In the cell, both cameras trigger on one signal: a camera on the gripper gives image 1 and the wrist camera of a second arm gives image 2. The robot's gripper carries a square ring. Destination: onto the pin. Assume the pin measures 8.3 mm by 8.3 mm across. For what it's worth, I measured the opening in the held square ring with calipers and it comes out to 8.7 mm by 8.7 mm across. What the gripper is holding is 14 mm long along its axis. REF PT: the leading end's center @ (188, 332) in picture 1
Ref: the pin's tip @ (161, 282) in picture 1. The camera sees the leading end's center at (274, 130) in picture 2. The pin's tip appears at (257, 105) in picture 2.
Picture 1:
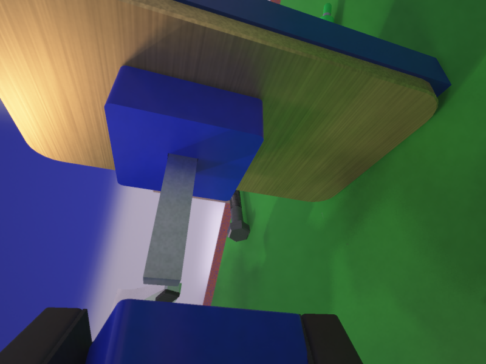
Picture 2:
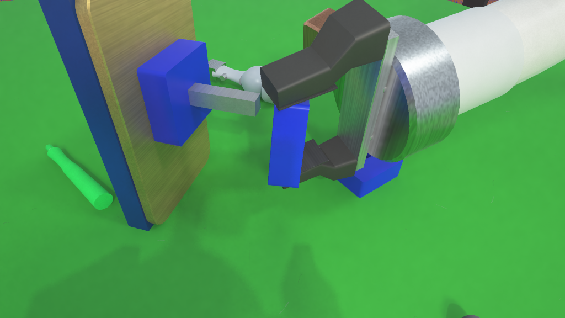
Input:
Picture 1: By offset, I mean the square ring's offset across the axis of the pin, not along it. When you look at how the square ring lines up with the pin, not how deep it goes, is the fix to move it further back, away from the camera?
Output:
No
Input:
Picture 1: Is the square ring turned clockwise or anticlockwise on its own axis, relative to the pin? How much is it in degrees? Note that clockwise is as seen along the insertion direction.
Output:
Clockwise, 13 degrees
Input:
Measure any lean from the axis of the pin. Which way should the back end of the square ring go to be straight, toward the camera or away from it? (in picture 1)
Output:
Away from the camera, by 11°.
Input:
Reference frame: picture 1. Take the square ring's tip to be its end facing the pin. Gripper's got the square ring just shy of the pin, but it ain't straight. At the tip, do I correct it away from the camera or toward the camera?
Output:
Toward
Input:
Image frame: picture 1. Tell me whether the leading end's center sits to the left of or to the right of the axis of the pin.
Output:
Right
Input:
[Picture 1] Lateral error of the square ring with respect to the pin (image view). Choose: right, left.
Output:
Right
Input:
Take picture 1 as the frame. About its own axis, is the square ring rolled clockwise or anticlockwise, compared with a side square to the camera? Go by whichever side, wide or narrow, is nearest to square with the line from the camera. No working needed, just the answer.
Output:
Clockwise
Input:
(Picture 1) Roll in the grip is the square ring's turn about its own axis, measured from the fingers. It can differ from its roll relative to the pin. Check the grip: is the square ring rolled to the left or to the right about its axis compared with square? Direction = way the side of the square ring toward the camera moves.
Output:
Right
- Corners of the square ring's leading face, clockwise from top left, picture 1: (120, 297), (303, 313), (225, 351), (87, 350)
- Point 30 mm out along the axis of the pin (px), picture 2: (319, 115)
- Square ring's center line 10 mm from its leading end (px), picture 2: (294, 132)
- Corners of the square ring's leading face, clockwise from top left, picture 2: (280, 79), (273, 149), (267, 186), (274, 102)
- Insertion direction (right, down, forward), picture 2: [-0.96, -0.19, 0.18]
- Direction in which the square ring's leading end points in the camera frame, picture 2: [-0.99, -0.11, 0.00]
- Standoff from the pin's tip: 10 mm
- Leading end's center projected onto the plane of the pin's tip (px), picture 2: (254, 126)
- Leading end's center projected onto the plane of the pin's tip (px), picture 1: (193, 288)
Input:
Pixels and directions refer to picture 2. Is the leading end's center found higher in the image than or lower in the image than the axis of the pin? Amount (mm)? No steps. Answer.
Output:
Lower, 10 mm
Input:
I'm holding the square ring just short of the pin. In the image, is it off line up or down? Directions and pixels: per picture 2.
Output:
down
